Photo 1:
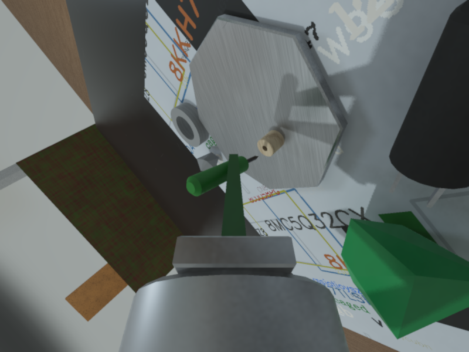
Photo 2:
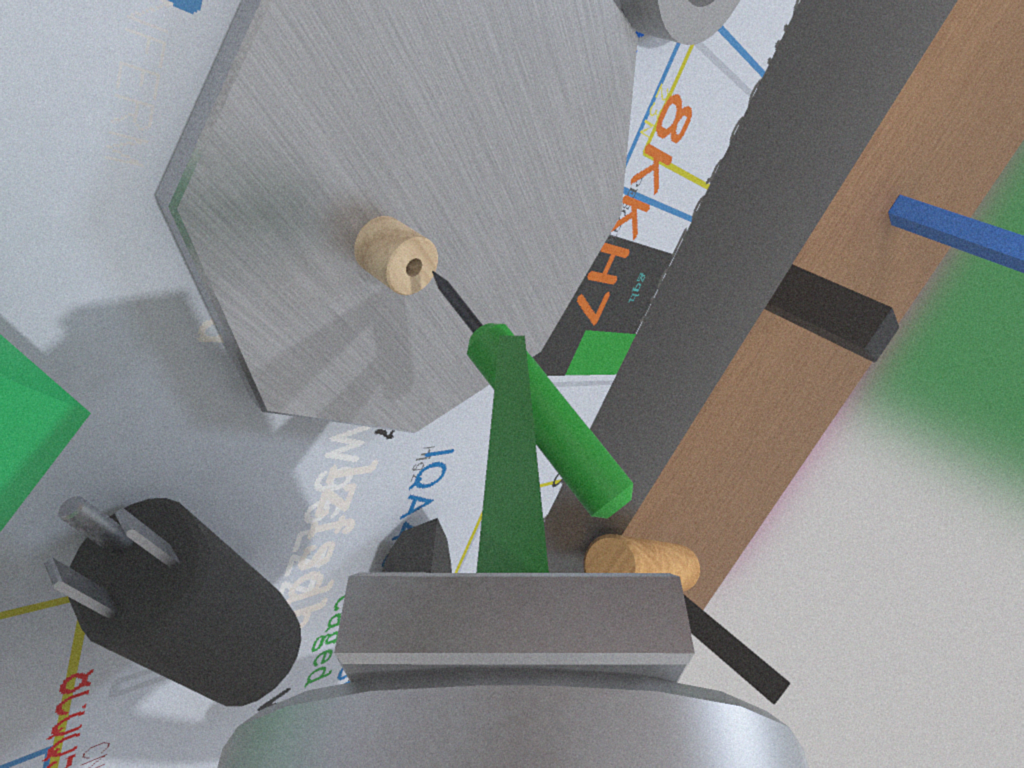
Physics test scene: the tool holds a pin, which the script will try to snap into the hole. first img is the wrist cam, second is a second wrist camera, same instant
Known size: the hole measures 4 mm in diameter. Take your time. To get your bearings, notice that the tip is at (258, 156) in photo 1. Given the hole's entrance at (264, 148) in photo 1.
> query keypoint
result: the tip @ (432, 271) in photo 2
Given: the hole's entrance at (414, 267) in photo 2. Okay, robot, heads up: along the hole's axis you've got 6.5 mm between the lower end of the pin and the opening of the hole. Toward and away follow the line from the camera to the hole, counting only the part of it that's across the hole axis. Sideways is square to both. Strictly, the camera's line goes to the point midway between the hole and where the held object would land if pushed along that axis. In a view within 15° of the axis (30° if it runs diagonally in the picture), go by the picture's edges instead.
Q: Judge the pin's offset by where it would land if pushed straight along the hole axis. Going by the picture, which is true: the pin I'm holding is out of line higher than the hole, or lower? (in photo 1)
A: lower
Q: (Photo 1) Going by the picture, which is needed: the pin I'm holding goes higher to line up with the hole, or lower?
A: higher
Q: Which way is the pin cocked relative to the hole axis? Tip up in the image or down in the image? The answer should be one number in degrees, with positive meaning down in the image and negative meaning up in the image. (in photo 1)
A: +9
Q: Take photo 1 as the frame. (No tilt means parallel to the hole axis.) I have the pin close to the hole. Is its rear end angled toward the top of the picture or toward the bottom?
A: Top
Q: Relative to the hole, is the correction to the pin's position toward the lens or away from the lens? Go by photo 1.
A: Toward the lens
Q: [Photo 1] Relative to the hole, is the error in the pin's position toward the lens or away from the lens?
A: Away from the lens
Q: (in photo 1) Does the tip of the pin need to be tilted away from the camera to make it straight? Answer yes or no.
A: no
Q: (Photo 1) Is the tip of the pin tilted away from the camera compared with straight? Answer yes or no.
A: yes
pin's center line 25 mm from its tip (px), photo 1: (234, 167)
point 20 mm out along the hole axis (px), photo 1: (244, 166)
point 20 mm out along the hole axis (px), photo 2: (477, 310)
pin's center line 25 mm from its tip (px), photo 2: (509, 368)
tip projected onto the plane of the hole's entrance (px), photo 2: (413, 258)
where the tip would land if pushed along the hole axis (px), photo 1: (264, 150)
